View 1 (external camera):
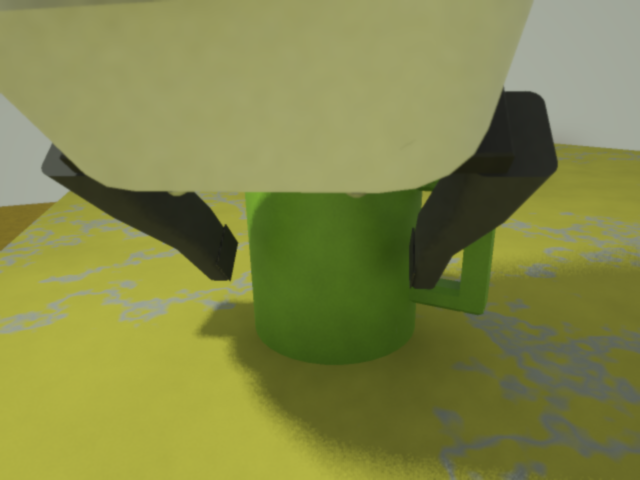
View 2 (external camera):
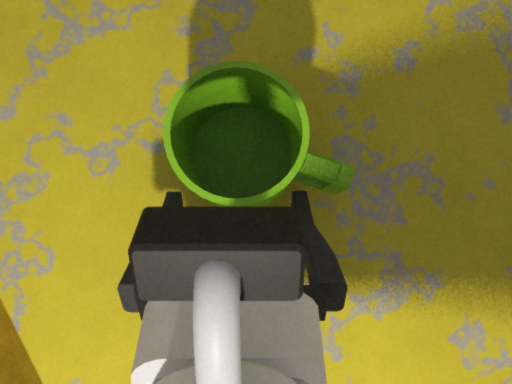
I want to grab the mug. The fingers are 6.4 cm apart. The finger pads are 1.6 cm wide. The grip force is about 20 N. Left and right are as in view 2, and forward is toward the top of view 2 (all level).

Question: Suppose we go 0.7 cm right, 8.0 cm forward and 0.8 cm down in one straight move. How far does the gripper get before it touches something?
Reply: About 0.9 cm
